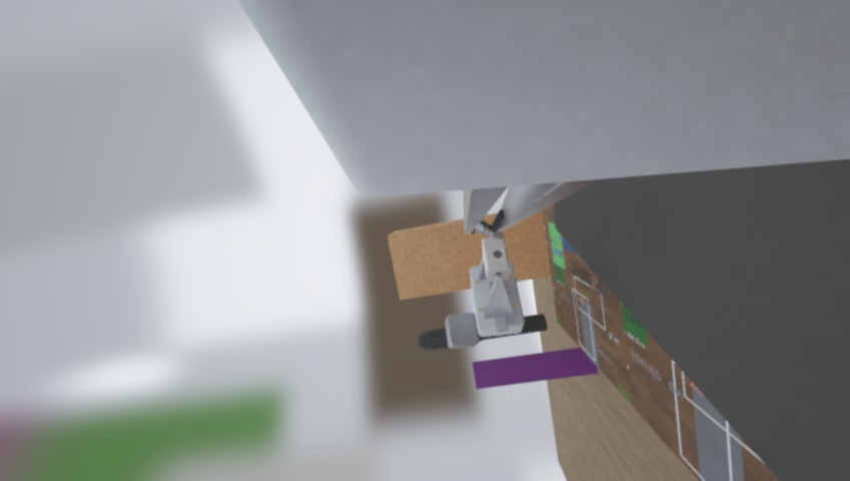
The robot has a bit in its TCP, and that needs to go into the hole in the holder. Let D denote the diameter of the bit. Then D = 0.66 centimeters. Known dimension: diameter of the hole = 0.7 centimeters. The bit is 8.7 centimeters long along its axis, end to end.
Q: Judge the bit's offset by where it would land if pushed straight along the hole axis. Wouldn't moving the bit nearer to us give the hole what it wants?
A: No

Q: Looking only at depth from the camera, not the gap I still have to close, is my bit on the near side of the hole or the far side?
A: It's on the near side.

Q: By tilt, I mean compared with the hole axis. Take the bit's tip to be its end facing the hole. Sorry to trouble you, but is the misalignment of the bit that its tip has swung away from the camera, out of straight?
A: Yes

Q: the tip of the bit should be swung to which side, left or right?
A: left

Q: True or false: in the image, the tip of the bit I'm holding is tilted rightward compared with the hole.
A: True

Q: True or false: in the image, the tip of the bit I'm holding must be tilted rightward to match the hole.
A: False
